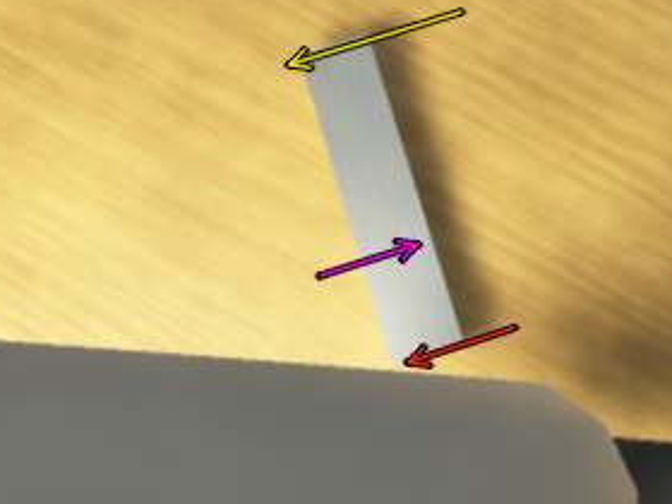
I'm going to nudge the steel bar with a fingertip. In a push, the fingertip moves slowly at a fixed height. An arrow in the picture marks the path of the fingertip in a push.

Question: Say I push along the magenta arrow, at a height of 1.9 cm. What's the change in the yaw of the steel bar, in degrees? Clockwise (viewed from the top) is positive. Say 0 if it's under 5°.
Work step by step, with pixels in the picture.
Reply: The push goes from (319, 276) to (417, 244).
In the picture, it goes mostly right.
The center of mass is at (382, 200).
The push's line passes below the center of mass.
Pushing right, below the center of mass, turns it counterclockwise.
Answer: -27
